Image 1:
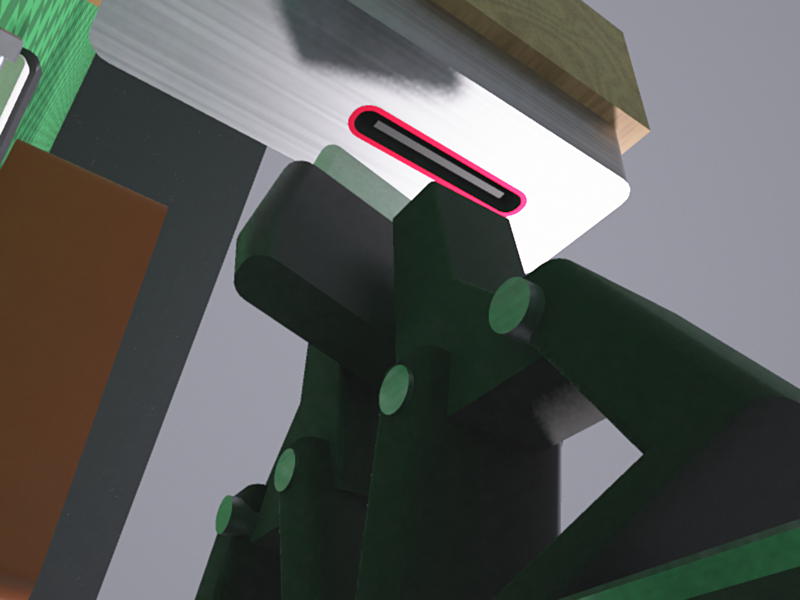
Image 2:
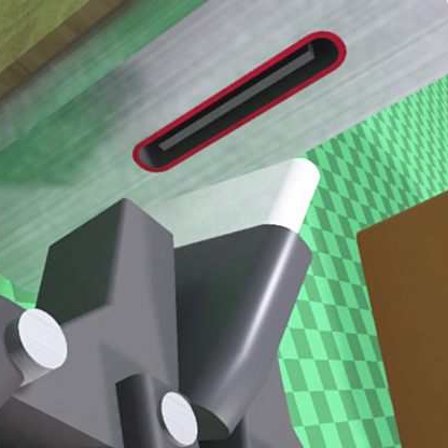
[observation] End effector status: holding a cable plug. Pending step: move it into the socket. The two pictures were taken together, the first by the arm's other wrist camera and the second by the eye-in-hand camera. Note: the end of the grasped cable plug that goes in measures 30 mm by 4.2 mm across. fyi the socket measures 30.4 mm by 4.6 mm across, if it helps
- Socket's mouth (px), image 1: [441, 164]
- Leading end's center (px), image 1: [409, 214]
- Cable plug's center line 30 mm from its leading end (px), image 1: [376, 332]
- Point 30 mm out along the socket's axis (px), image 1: [442, 323]
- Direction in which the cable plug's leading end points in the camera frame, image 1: [0.13, -0.52, 0.85]
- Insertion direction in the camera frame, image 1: [0.03, -0.78, 0.63]
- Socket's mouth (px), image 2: [231, 108]
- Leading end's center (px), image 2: [215, 198]
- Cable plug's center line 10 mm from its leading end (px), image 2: [187, 256]
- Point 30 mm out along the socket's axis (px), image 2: [238, 295]
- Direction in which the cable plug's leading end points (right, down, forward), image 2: [0.37, -0.77, 0.52]
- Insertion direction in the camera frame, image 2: [0.03, -0.82, 0.57]
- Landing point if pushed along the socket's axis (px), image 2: [214, 133]
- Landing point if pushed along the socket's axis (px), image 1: [410, 159]

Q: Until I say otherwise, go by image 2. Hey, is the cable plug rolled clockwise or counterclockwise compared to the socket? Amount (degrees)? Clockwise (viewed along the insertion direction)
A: 0°

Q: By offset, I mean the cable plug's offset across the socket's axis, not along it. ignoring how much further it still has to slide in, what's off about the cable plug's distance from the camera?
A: it's too far

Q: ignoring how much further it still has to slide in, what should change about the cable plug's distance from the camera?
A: make it closer

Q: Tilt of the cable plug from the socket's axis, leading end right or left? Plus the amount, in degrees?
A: Right, 20°

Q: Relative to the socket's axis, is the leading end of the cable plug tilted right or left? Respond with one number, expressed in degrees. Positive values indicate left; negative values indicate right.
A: -20

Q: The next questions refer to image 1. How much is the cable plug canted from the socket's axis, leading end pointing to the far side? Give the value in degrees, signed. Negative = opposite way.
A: 20

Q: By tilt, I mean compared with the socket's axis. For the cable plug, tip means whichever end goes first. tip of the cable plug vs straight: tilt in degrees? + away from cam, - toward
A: +20°
